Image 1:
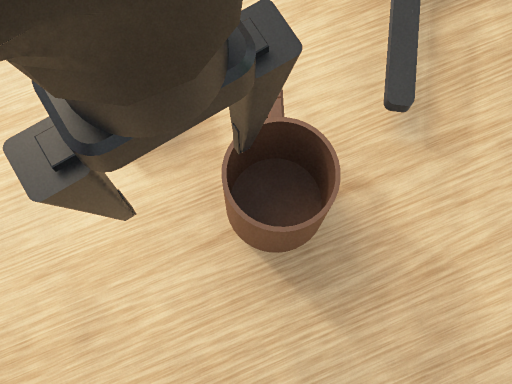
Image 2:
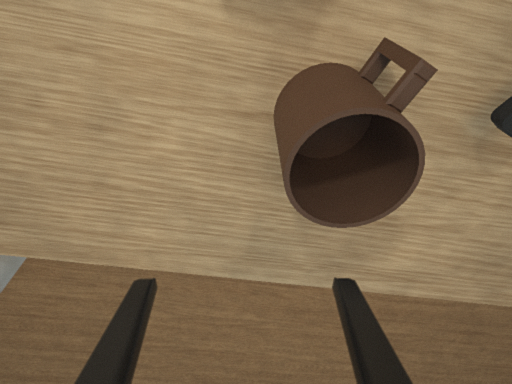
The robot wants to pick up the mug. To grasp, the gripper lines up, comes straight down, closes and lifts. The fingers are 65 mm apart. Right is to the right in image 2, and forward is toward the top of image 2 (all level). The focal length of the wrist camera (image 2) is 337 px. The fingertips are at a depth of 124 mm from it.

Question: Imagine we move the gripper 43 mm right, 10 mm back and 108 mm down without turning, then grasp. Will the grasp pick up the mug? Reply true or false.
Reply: true
